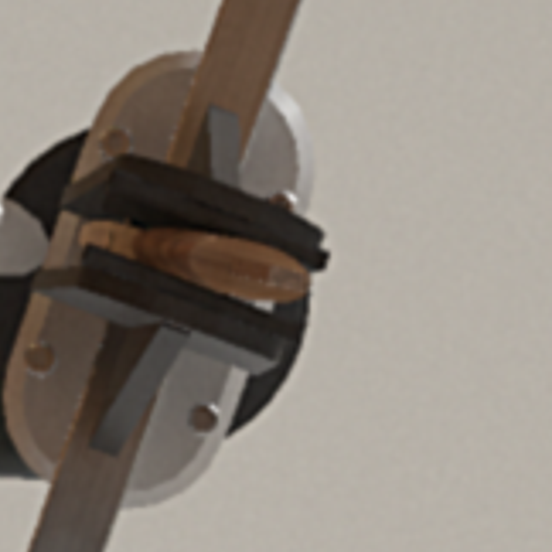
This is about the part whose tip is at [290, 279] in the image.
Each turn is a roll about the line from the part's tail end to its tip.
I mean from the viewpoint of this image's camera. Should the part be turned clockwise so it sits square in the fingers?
Yes

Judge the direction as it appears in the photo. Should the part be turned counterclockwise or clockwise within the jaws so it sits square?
Clockwise

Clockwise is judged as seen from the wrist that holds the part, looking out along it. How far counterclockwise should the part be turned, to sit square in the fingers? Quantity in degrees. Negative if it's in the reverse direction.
7

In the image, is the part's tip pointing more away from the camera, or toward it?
Toward
